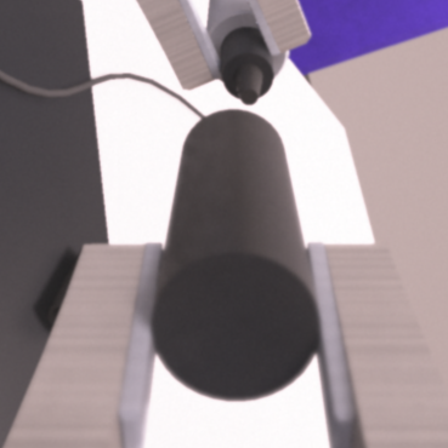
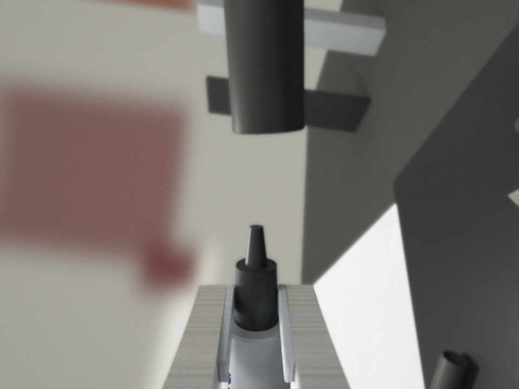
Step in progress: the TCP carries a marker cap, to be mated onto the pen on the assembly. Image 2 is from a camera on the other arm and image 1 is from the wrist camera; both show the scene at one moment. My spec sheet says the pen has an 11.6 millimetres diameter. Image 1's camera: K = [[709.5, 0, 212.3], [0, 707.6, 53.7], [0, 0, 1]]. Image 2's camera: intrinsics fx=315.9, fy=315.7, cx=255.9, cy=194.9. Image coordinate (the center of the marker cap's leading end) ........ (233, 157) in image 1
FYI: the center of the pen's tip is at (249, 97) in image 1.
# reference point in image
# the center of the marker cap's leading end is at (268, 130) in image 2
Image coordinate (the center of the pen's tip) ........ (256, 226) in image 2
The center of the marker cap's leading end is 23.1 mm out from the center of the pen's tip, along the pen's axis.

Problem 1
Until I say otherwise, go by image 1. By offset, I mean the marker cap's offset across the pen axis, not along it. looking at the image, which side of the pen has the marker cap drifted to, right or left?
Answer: left
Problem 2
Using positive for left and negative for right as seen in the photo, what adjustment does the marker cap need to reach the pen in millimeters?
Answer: -3.1 mm
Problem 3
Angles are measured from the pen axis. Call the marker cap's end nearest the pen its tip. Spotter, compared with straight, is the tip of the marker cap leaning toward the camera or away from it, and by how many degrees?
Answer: Away from the camera, 7°
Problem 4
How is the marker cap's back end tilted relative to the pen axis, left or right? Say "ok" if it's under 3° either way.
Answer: ok
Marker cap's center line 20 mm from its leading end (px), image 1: (234, 216)
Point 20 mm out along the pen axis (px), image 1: (252, 148)
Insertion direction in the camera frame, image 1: [0.02, -0.35, 0.94]
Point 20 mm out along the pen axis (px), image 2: (256, 144)
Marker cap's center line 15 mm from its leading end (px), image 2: (265, 59)
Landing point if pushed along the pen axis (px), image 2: (267, 228)
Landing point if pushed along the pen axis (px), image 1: (232, 97)
